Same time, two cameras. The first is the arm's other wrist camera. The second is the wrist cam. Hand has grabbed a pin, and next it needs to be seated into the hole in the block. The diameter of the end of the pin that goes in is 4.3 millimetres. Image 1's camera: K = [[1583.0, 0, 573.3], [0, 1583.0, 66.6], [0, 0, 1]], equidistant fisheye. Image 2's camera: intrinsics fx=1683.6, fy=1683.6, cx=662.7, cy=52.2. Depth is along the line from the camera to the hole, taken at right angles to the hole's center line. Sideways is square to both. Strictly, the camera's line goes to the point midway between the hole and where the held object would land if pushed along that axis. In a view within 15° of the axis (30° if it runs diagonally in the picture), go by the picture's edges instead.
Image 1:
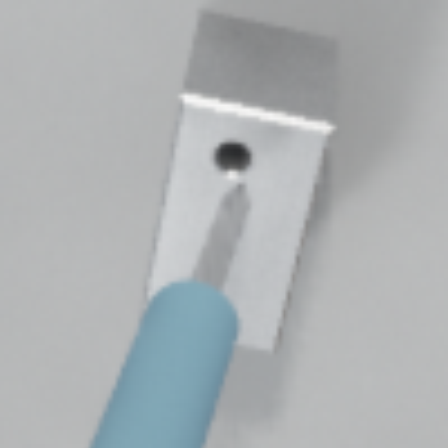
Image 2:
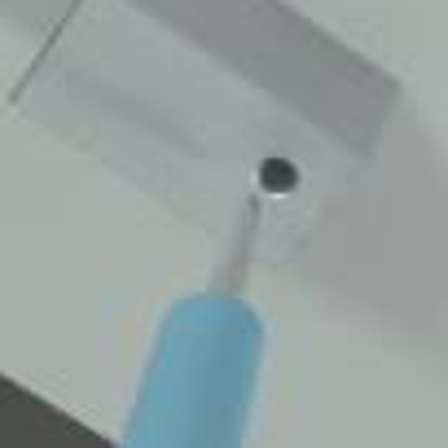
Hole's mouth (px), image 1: [232, 159]
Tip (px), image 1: [243, 183]
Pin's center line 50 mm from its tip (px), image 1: [172, 377]
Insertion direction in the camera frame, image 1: [-0.10, -0.48, 0.87]
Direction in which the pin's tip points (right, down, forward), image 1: [-0.02, -0.37, 0.93]
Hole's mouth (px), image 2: [276, 177]
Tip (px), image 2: [252, 193]
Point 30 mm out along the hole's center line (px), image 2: [212, 291]
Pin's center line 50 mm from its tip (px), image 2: [194, 397]
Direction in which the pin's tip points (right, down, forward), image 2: [-0.11, -0.34, 0.93]
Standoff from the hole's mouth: 3 mm
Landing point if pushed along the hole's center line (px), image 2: [258, 182]
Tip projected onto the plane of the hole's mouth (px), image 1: [245, 170]

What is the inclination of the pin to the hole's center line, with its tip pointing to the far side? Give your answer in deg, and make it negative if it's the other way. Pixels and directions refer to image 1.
5.7

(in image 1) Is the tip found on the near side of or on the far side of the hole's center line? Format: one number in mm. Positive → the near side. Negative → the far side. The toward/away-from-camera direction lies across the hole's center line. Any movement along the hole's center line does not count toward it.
-2

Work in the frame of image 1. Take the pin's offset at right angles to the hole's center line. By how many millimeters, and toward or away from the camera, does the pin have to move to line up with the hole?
2 mm toward the camera.

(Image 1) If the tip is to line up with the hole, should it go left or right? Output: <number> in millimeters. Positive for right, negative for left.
-2

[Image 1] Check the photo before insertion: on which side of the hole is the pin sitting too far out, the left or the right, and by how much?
The right, 2 mm

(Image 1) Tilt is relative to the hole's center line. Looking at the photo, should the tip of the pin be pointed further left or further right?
It should be pointed further left.

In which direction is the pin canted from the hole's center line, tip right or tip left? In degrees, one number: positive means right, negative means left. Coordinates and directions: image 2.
-6.0

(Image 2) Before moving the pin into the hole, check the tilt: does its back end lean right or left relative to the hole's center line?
Right
